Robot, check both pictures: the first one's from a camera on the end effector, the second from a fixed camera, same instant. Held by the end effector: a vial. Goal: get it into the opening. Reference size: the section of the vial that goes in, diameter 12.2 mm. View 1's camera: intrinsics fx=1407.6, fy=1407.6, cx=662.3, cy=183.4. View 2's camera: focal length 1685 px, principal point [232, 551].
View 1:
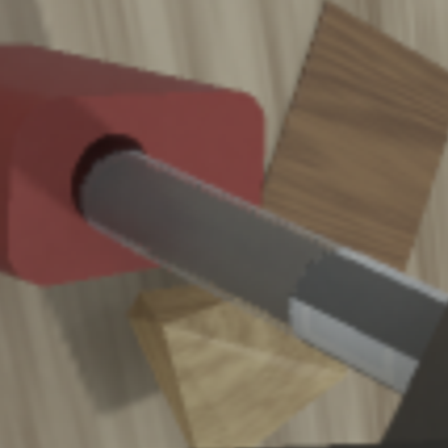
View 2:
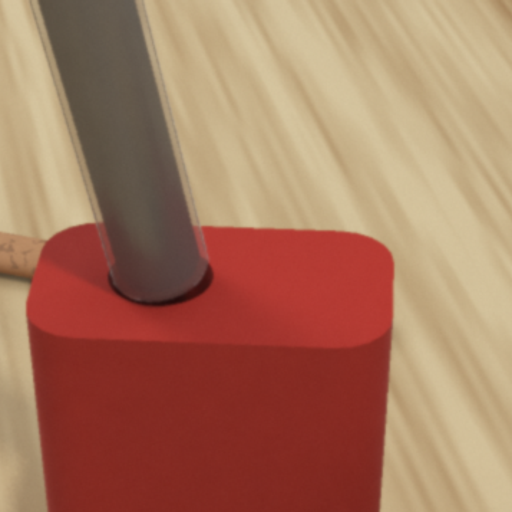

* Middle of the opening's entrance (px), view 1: [111, 180]
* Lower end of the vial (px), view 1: [119, 191]
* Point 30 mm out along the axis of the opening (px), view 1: [269, 224]
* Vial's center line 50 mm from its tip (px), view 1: [340, 302]
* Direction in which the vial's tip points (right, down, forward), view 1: [-0.76, -0.26, 0.60]
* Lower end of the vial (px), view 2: [162, 274]
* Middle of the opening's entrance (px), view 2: [160, 275]
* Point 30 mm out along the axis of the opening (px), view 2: [150, 52]
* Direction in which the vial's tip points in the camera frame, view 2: [0.19, 0.69, 0.69]
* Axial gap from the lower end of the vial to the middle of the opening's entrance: 1 mm
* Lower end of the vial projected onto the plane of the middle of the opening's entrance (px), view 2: [162, 282]
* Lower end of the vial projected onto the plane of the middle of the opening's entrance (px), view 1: [113, 189]
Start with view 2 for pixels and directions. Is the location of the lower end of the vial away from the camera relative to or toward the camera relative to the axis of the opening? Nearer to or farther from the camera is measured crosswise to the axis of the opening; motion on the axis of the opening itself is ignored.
Toward
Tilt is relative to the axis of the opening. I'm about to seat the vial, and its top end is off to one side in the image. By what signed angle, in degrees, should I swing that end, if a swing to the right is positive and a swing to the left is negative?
10.9°
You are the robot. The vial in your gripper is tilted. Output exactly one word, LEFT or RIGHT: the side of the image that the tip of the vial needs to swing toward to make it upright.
LEFT
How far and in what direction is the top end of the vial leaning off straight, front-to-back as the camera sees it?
1.8° toward the camera
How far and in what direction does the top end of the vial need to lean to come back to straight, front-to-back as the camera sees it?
1.8° away from the camera
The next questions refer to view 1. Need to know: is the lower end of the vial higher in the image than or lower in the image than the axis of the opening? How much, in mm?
Lower, 1 mm
